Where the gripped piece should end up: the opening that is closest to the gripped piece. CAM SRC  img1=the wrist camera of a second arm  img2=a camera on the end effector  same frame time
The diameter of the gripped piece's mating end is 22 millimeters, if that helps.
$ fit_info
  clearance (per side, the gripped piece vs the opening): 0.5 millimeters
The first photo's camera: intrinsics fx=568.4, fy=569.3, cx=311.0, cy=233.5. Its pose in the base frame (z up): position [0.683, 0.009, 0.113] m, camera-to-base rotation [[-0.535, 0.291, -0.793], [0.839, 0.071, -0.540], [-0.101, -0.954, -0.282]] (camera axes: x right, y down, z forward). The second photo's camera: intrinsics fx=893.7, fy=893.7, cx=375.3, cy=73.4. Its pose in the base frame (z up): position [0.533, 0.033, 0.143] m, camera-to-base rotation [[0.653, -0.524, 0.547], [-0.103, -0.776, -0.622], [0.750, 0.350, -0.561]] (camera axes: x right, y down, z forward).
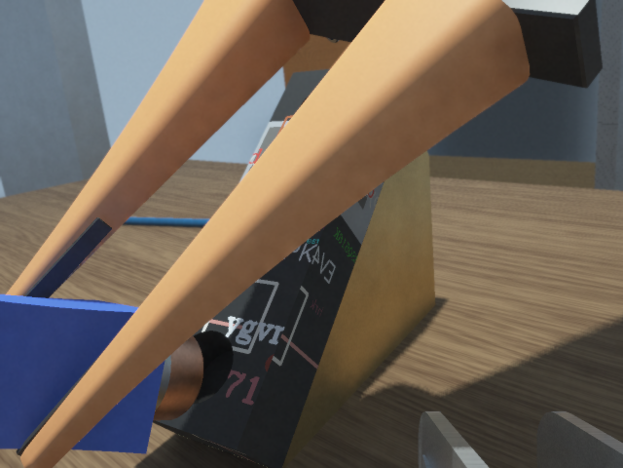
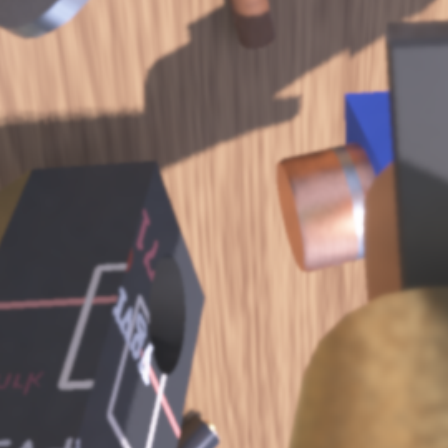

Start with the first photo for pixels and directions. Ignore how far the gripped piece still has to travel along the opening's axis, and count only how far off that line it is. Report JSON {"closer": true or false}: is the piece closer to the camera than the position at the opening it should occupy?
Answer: {"closer": true}

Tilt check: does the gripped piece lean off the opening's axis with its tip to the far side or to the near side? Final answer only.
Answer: Near side

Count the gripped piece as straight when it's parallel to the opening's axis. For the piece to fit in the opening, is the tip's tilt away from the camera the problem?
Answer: No

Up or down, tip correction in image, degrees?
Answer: Down 21°

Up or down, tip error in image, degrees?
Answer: Up 21°
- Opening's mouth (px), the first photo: (200, 366)
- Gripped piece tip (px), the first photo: (174, 372)
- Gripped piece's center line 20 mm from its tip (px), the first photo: (101, 369)
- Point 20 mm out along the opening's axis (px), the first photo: (158, 339)
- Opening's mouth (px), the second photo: (168, 313)
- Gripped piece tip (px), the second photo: (289, 216)
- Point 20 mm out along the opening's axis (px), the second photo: (269, 307)
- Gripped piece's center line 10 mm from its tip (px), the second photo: (340, 204)
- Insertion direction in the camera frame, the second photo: [-0.99, 0.07, 0.07]
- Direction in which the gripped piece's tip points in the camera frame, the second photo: [-0.94, 0.19, -0.27]
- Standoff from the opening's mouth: 25.9 mm
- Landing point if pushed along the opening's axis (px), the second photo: (155, 225)
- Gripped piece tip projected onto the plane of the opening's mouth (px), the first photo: (230, 406)
